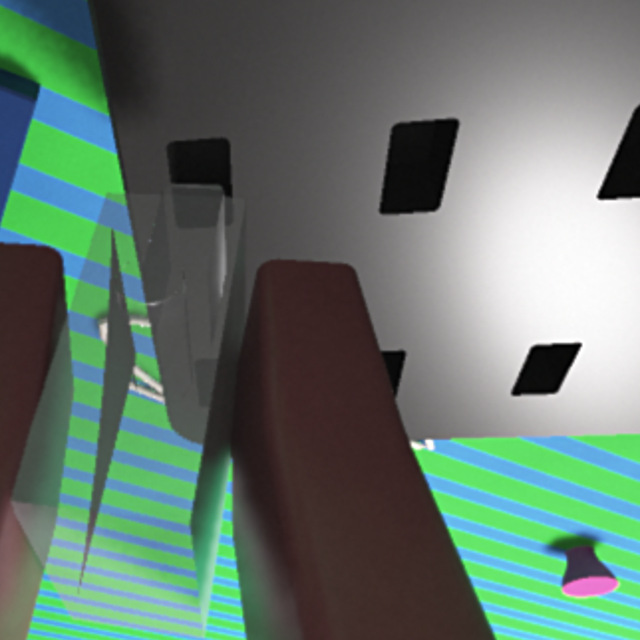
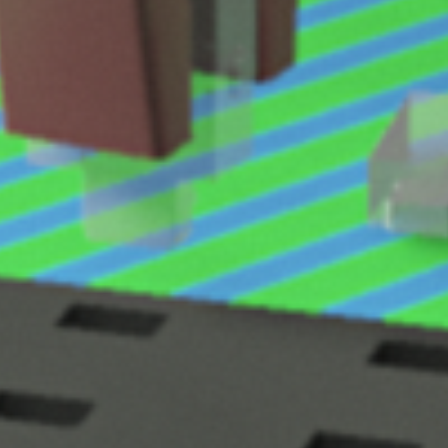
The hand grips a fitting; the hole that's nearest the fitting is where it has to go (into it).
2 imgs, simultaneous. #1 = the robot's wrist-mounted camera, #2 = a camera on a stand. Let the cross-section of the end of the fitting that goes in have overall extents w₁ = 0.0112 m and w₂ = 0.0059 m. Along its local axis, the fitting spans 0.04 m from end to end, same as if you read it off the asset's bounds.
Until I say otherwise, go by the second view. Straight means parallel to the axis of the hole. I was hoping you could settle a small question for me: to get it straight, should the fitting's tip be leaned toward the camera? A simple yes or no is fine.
No
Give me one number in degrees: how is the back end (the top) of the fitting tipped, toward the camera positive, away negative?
-7°
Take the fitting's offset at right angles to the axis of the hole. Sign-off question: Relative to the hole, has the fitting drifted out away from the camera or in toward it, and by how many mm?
In toward the camera, 1.3 mm
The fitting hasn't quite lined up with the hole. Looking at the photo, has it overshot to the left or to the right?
It has overshot to the right.
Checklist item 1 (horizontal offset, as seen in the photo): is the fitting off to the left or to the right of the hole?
Right
